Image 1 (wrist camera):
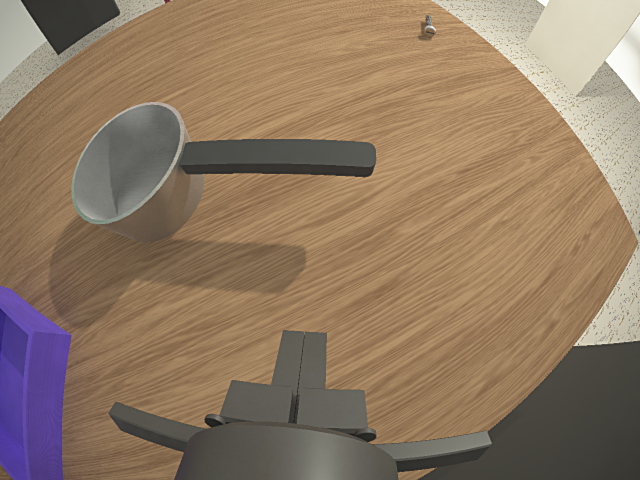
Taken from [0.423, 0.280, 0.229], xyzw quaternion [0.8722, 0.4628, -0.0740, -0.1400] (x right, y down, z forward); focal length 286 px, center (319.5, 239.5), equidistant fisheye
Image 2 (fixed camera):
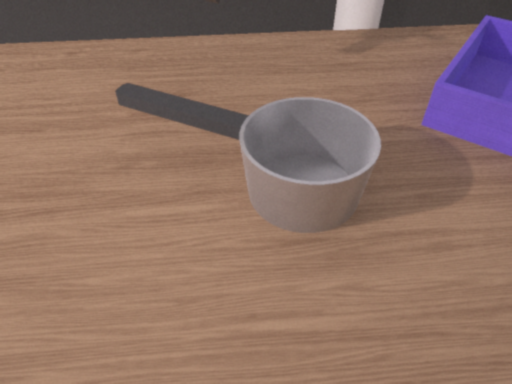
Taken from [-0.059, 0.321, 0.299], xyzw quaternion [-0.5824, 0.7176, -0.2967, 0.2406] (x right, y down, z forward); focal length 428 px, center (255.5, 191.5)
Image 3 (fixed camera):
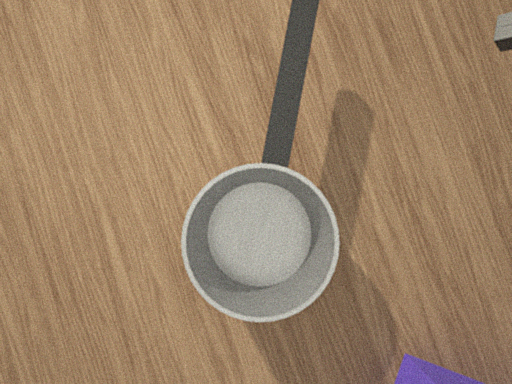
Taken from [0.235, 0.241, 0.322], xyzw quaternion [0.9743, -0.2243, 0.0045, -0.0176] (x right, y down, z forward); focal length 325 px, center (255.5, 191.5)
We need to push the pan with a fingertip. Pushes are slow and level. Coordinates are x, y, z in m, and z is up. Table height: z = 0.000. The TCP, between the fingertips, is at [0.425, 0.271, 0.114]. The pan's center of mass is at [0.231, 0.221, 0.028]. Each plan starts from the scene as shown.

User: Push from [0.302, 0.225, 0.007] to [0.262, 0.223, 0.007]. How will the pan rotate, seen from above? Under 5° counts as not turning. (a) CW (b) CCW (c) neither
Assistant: c

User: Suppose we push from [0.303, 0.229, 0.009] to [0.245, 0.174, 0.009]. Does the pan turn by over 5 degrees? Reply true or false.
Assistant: true

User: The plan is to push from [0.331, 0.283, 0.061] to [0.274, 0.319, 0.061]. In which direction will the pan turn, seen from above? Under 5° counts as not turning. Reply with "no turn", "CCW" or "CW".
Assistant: CCW
